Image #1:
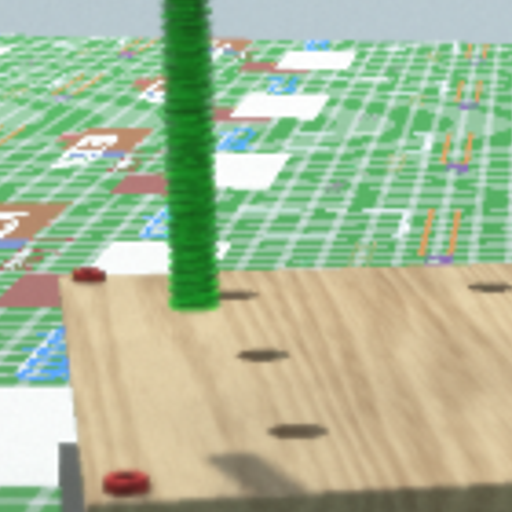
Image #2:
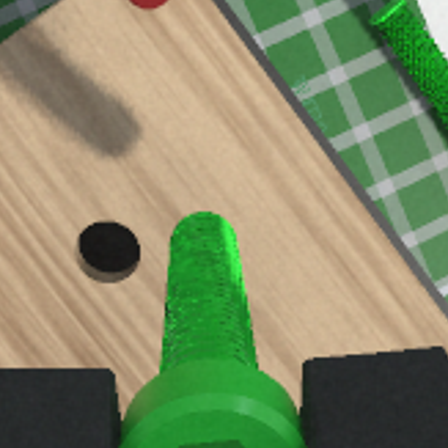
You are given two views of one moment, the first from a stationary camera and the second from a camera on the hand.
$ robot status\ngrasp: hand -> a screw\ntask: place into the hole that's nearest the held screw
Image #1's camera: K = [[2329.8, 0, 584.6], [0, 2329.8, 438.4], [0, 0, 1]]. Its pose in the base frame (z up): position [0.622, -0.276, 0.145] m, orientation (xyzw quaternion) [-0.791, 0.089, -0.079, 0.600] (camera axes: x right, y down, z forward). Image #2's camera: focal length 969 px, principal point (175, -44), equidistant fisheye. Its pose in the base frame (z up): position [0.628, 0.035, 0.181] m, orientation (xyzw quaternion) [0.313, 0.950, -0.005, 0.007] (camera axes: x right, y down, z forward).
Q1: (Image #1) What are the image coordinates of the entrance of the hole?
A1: (298, 431)

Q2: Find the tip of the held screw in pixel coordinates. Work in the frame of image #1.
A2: (194, 307)

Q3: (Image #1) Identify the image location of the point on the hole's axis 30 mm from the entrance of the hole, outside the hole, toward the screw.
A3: (295, 233)

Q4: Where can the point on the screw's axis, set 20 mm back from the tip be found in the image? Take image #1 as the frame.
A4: (190, 172)

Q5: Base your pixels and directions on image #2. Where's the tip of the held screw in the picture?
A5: (203, 242)

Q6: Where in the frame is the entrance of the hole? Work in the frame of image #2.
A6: (107, 252)

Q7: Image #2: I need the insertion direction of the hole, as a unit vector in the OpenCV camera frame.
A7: [0.02, 0.01, 1.00]

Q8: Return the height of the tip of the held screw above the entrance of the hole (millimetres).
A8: 19.1

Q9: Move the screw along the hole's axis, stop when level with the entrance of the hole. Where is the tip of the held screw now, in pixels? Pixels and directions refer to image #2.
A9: (201, 202)

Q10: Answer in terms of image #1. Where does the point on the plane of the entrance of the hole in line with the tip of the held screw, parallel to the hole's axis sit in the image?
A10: (197, 432)

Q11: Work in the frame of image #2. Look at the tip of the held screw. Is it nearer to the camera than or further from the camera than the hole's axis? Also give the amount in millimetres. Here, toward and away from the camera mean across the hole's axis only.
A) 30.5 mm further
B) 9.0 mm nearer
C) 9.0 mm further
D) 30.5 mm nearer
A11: B

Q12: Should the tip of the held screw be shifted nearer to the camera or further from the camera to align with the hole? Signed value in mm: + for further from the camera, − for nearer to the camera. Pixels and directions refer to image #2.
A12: 9.0

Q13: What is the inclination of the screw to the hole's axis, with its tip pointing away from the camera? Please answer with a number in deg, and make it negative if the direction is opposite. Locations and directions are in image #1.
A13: 0

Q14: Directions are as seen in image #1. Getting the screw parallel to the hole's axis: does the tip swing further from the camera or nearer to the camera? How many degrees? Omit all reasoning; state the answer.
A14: 0°

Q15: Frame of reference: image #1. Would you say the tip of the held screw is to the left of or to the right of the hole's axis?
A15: Left

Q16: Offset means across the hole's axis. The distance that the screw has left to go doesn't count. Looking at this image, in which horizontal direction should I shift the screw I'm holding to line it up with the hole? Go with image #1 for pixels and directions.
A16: To the right.
